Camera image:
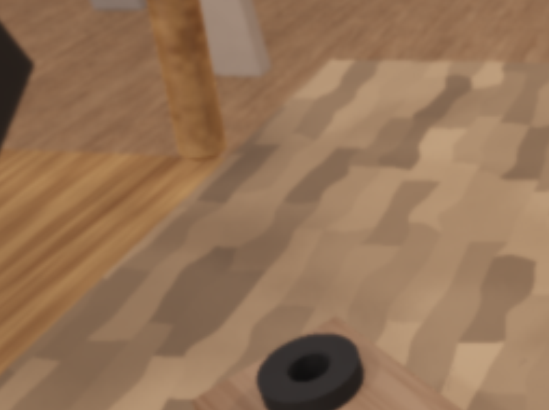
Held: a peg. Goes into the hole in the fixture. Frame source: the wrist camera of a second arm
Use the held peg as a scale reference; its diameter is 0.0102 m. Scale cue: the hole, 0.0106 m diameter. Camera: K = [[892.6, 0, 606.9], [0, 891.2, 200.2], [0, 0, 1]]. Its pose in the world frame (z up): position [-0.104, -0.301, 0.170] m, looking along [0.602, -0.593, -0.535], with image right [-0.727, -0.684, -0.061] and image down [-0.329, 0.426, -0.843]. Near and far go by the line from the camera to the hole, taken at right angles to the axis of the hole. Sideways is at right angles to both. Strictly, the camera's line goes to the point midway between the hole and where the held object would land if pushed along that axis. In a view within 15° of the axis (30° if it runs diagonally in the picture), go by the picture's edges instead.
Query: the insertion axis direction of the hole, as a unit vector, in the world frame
[0.00, 0.00, -1.00]

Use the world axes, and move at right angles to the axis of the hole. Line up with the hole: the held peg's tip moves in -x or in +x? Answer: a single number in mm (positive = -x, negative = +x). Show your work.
Move right ≈ 6.9 mm, along [-0.32, -0.95, 0.00]
Move away from the camera ≈ -9.4 mm, along [0.95, -0.32, 0.00]
x: 6.9 × -0.32 + -9.4 × 0.95 = -11.1 mm
=> 11.1

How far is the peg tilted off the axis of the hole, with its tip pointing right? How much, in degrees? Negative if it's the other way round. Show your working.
Tip at (204, 155)
30 mm back along its center line: (178, 24)
If it were straight, that would be at (160, 30)
The difference has a component of 18.5 px right
At about 5.17 px/mm, that's 18.5 / 5.17 = 3.6 mm
Its rear end leans asin(3.6 / 30) = 7° that way, so its tip points left
=> -7

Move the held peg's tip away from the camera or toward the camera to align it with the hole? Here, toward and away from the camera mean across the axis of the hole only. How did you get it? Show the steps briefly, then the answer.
Tip at (204, 155), hole at (308, 366)
Gap along the axis ≈ 59.9 mm
Pushed straight in, it lands at (273, 354)
Its miss has a component of 22.5 px away from the camera
Scale that way ≈ 2.38 px/mm
Offset = 22.5 / 2.38 = 9.5 mm
=> toward

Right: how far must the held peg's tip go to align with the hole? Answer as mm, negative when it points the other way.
6.9

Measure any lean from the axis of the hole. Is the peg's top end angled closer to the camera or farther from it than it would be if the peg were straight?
It's angled farther from the camera.
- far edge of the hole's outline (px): (303, 354)
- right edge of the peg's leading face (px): (220, 153)
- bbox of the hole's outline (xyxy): [287, 352, 329, 380]
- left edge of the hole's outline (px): (287, 373)
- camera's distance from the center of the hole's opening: 24.5 cm
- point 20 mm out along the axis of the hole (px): (288, 305)
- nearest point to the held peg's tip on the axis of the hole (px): (242, 164)
